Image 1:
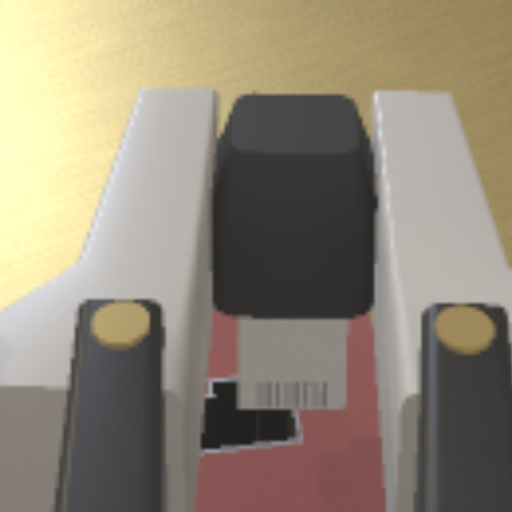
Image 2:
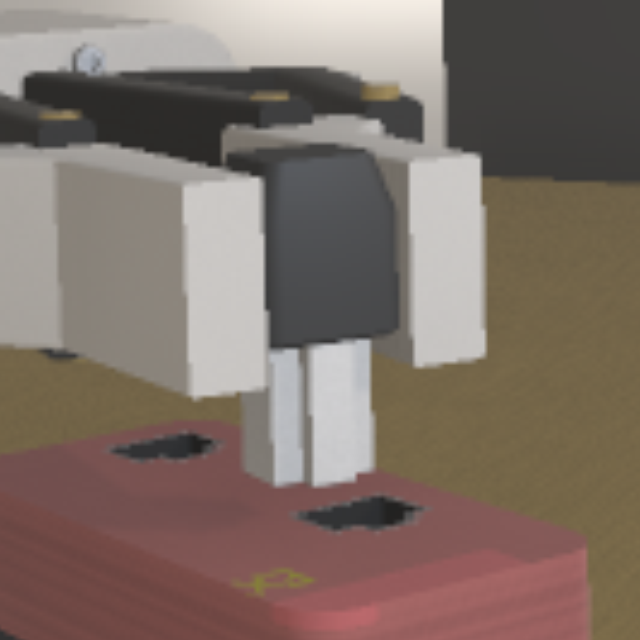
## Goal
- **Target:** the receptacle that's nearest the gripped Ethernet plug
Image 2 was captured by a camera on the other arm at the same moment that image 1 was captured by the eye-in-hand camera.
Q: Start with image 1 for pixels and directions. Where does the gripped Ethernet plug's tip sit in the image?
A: [291, 387]

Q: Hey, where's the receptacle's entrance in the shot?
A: [240, 419]

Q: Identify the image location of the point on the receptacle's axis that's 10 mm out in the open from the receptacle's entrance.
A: [240, 347]

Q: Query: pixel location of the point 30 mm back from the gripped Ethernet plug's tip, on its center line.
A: [294, 155]

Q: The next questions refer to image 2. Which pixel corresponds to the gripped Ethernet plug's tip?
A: [308, 472]

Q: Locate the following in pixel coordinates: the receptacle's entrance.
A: [359, 512]

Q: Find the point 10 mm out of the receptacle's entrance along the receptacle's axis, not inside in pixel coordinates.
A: [356, 420]

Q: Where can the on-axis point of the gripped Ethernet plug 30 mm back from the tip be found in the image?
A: [300, 189]

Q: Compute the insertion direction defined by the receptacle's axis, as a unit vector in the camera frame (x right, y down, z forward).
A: [0.04, 0.99, 0.11]

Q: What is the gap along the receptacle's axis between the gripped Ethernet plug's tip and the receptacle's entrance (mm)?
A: 5.1 mm

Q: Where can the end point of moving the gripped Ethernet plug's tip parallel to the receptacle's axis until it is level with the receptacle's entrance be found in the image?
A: [309, 519]

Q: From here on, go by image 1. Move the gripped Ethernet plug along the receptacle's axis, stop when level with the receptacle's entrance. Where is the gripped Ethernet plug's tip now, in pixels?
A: [291, 423]

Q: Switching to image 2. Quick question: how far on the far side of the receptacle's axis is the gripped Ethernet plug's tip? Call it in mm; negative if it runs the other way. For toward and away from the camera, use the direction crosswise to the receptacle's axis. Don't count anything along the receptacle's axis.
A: -2.5

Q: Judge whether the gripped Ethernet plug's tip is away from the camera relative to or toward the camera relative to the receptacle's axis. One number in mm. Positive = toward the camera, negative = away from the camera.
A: 2.5

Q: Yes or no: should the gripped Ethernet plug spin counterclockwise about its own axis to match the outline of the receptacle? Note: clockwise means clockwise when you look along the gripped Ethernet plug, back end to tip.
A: yes

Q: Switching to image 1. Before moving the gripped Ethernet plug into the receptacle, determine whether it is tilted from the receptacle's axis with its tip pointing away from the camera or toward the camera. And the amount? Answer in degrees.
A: 0°
